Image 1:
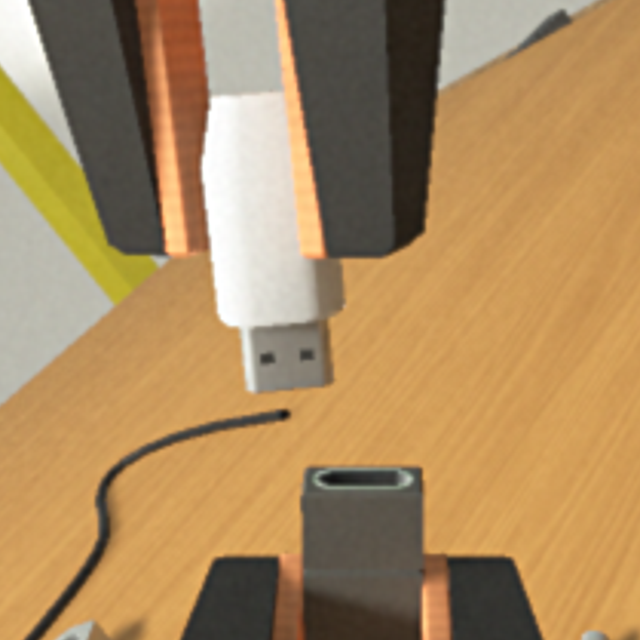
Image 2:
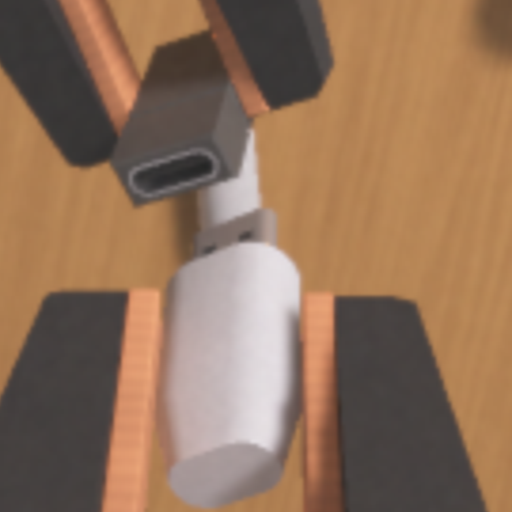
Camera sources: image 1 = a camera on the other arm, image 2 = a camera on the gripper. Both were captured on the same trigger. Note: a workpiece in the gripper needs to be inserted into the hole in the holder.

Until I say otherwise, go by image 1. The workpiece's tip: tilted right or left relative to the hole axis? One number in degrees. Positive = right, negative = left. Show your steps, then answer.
Tip at (291,387)
20 mm back along its center line: (269,174)
If it were straight, that would be at (284,178)
The difference has a component of 16.6 px left
At about 11.25 px/mm, that's 16.6 / 11.25 = 1.5 mm
Its back end leans asin(1.5 / 20) = 4° that way, so its tip points right
Final answer: 4
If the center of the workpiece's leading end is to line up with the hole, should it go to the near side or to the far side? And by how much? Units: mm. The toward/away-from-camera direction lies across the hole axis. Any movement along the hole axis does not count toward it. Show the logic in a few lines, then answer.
Image 1: tip at (291,387), hole at (363,478)
Image 2: tip at (234,227), hole at (173,172)
Let g be the gap along the axis, d the offset away from image 1's camera, and s the offset to the right in image 1
s ≈ -6.6 mm
In image 1 it looks 8.6 mm out along the axis: 0.88 g + 0.47 d + 0.02 s = 8.6
In image 2 it looks 6.8 mm across the axis (right is positive): 0.69 d - 0.73 s = 6.8
Solving: g = 8.4 mm, d = 2.9 mm
Final answer: near side, 2.9 mm
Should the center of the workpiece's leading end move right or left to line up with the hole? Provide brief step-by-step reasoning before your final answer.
Tip at (291,387), hole at (363,478)
Gap along the axis ≈ 8.3 mm
Pushed straight in, it lands at (293,466)
Its miss has a component of 69.3 px left
Scale that way ≈ 10.46 px/mm
Offset = 69.3 / 10.46 = 6.6 mm
Final answer: right
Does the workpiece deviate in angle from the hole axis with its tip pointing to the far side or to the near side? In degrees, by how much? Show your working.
If it were straight, the workpiece would be seen about 66° from end-on
It's seen about 73° from end-on
Its back end leans 73 - 66 = 7° to the far side, so its tip points to the near side
Final answer: near side, 7°
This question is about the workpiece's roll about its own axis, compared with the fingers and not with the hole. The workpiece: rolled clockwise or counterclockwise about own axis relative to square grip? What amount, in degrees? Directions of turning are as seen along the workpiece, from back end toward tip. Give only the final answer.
counterclockwise, 29°
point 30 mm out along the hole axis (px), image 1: (361,165)
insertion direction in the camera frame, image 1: [0.00, 0.94, 0.34]
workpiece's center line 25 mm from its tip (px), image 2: (226,451)
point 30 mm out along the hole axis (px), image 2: (101,396)
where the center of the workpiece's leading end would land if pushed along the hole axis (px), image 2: (247,174)
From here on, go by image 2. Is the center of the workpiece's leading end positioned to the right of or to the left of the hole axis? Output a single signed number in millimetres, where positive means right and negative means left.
6.9
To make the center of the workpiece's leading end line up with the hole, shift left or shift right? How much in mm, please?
left, 6.9 mm
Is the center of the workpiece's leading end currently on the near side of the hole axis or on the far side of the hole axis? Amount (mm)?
near side, 2.2 mm
